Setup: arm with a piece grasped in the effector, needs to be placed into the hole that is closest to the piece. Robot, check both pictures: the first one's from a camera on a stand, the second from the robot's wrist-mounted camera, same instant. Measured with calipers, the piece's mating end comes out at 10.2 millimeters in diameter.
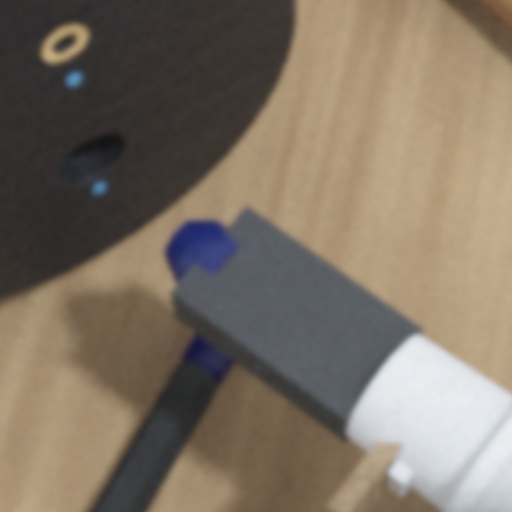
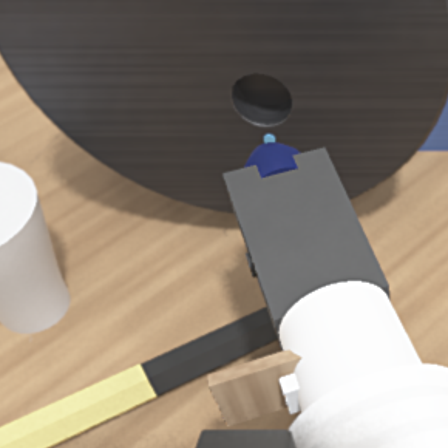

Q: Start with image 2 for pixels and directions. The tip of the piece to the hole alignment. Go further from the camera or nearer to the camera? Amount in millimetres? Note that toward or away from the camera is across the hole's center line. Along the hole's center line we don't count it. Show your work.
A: Image 2: tip at [269, 158], hole at [261, 101]
Image 1: tip at [178, 238], hole at [92, 160]
Let g be the gap along the axis, d the offset away from image 2's camera, and s the offset to the right in image 2
s ≈ 2.7 mm
In image 2 it looks 8.1 mm out along the axis: 0.62 g + 0.78 d - 0.01 s = 8.1
In image 1 it looks 14.9 mm out along the axis: 0.88 g + 0.42 d + 0.21 s = 14.9
Solving: g = 18.2 mm, d = -4.1 mm
Answer: 4.1 mm further
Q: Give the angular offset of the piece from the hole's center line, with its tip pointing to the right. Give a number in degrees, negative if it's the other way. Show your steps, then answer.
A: Tip at [269, 158]
50 mm back along its center line: [375, 420]
If it were straight, that would be at [226, 442]
The difference has a component of 141.6 px to the right
At about 8.18 px/mm, that's 141.6 / 8.18 = 17.3 mm
Its tail end leans asin(17.3 / 50) = 20° that way, so its tip points to the left
Answer: -20
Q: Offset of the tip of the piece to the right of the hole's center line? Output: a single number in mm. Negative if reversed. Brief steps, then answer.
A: Tip at [269, 158], hole at [261, 101]
Gap along the axis ≈ 18.1 mm
Pushed straight in, it lands at [280, 86]
Its miss has a component of 16.0 px to the right
Scale that way ≈ 5.95 px/mm
Offset = 16.0 / 5.95 = 2.7 mm
Answer: 2.7
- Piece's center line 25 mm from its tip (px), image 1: [328, 346]
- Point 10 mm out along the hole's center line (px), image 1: [127, 215]
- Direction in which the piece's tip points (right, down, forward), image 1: [-0.78, -0.56, 0.29]
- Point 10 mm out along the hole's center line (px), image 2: [255, 139]
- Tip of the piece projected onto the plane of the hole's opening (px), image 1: [113, 136]
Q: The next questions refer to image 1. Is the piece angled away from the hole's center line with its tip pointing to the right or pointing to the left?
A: Left
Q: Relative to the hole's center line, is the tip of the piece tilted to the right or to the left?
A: Left
